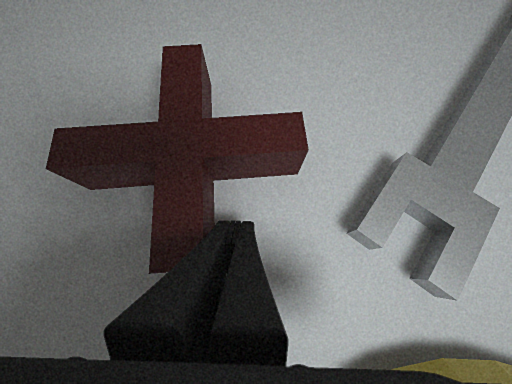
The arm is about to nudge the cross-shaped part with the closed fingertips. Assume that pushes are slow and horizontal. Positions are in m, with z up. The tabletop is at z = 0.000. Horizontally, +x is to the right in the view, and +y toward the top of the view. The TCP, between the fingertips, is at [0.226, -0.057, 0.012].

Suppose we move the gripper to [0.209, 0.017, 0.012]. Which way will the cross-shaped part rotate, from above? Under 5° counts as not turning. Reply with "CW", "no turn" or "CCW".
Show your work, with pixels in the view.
The push goes from [236, 233] to [210, 106].
In the view, it goes mostly up.
The center of mass is at [188, 153].
The push's line passes right of the center of mass.
Pushing up, right of the center of mass, turns it counterclockwise.
Answer: CCW
